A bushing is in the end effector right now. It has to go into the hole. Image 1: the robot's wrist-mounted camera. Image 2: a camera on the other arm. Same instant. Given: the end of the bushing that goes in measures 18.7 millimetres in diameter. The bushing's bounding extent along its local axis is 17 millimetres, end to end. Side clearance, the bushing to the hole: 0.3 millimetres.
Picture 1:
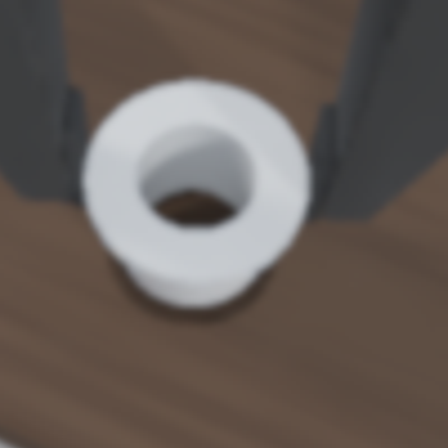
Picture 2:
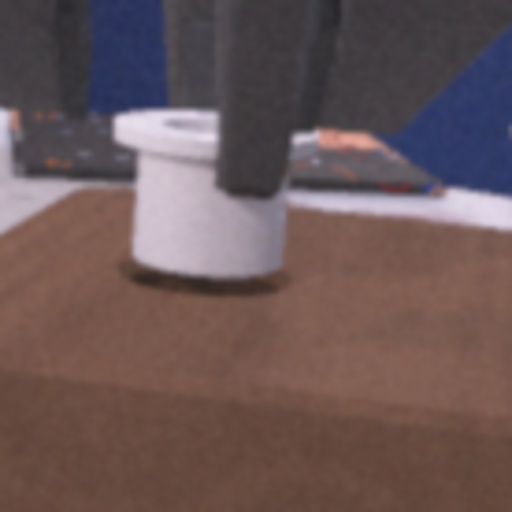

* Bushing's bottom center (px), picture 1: [192, 236]
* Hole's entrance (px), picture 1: [192, 244]
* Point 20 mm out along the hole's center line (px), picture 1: [197, 172]
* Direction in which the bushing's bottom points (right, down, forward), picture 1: [-0.02, 0.34, 0.94]
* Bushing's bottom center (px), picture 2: [207, 258]
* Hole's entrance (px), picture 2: [205, 274]
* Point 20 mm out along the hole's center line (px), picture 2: [216, 116]
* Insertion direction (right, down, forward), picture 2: [-0.07, 0.97, 0.24]
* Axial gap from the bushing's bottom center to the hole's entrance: 2.1 mm
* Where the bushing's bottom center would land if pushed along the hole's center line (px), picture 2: [206, 274]
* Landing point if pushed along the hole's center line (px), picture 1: [192, 243]

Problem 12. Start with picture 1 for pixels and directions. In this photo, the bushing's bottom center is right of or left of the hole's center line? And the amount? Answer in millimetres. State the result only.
0.0 mm
